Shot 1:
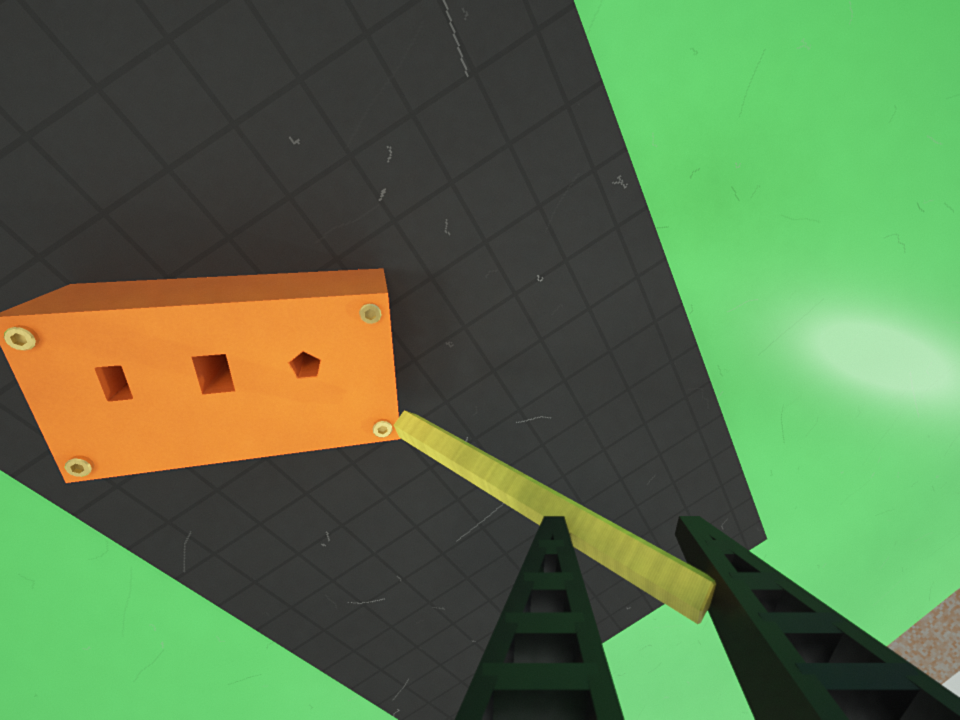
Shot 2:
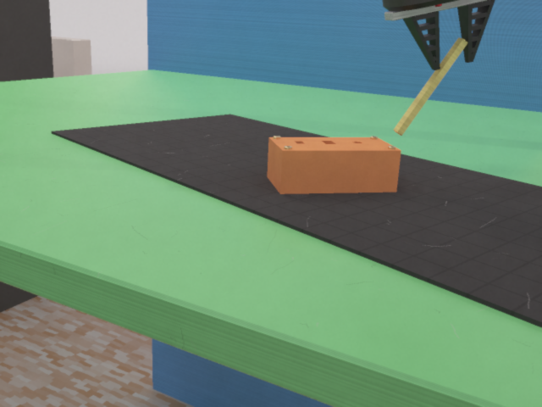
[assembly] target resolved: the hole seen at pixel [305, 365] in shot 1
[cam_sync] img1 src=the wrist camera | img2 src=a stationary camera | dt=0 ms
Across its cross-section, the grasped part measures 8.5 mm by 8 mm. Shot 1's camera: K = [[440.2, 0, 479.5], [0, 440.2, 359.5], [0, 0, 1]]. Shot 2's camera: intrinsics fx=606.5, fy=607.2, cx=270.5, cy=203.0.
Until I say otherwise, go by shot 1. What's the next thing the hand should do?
Tilt the grasped part's rear end 32° left and 6° farther from the camera, pivoting on its tip. Move the grasped part 29 mm left and 13 mm closer to the camera. Then slide it straight in.
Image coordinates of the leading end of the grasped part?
(404, 423)
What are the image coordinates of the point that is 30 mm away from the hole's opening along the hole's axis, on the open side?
(290, 417)
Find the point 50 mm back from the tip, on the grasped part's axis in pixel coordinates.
(538, 501)
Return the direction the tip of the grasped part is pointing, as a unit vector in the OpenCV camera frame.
[-0.72, -0.27, 0.64]
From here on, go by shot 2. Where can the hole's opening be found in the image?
(357, 142)
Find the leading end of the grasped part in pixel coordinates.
(397, 133)
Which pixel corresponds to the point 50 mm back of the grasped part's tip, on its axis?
(435, 80)
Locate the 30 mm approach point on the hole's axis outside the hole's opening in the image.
(360, 105)
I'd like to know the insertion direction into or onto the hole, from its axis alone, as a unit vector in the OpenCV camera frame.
[-0.05, 0.95, 0.30]
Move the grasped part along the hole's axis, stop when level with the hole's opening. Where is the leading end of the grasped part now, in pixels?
(396, 146)
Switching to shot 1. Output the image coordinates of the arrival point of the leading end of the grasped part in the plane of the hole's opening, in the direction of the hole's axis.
(401, 405)
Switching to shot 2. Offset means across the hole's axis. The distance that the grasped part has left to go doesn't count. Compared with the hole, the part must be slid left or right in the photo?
Left
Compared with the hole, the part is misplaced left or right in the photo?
Right
